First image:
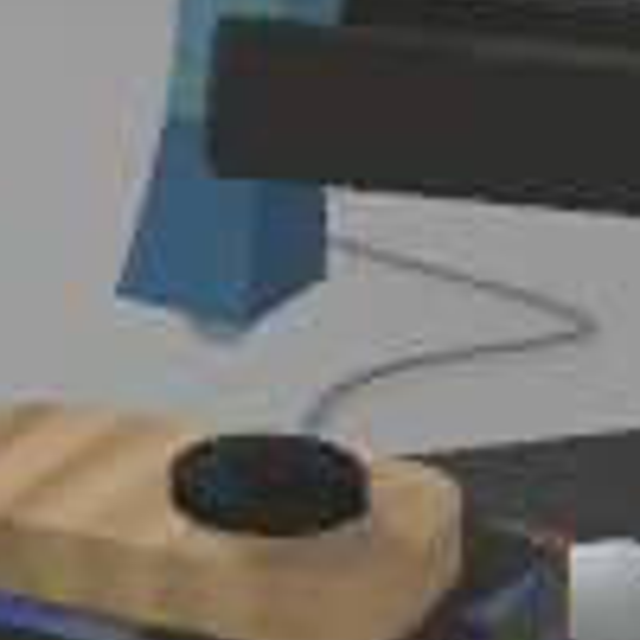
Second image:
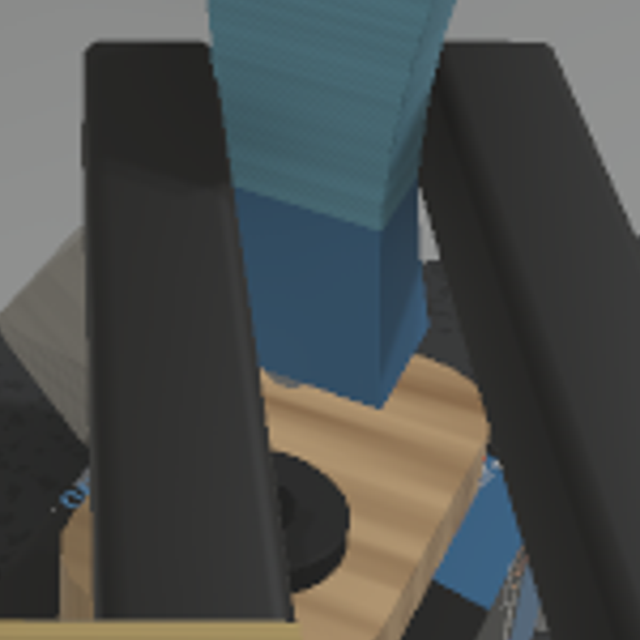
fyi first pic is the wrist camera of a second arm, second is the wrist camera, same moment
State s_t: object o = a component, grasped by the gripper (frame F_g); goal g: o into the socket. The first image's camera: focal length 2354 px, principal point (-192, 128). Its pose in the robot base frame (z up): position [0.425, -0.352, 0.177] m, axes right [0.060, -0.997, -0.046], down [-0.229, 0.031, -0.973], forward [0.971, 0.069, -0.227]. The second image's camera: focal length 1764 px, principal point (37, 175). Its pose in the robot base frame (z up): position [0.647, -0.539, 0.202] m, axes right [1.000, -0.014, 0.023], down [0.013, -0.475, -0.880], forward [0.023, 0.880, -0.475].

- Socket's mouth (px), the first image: (268, 466)
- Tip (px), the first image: (217, 337)
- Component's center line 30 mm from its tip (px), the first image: (250, 78)
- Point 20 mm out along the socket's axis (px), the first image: (267, 295)
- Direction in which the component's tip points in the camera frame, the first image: [-0.08, 0.96, 0.26]
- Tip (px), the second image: (290, 372)
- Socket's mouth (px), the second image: (251, 503)
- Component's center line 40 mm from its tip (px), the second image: (325, 62)
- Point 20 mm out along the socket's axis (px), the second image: (266, 353)
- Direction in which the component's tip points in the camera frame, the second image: [0.00, 0.81, 0.58]
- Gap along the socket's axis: 14.1 mm
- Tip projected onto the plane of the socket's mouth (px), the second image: (279, 474)
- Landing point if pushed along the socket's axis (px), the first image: (218, 454)
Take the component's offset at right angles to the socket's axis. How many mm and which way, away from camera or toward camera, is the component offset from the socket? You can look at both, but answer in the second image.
5.8 mm away from the camera.
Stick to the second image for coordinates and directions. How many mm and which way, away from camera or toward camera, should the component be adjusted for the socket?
5.8 mm toward the camera.
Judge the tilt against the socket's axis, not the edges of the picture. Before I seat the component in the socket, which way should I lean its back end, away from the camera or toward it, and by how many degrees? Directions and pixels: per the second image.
Away from the camera, by 7 degrees.
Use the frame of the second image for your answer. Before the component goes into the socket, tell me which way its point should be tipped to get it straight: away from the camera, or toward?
Toward
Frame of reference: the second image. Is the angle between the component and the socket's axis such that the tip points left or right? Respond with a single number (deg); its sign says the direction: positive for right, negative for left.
0
